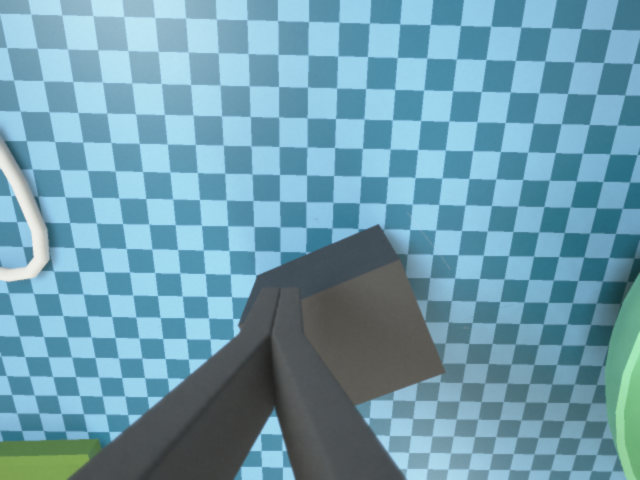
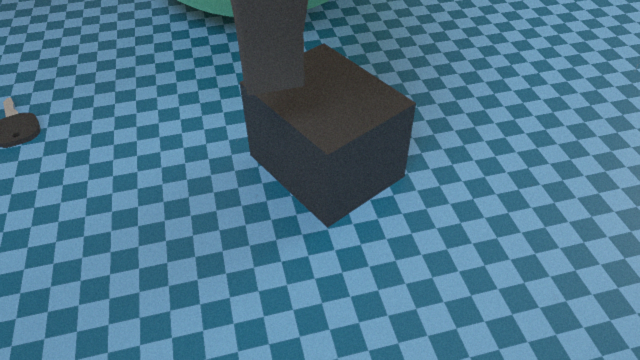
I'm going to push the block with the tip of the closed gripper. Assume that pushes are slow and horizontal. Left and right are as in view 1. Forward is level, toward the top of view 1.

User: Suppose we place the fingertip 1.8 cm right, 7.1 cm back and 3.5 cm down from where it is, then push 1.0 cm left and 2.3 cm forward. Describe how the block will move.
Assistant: It slides, and turns clockwise by about 20° (seen from above).
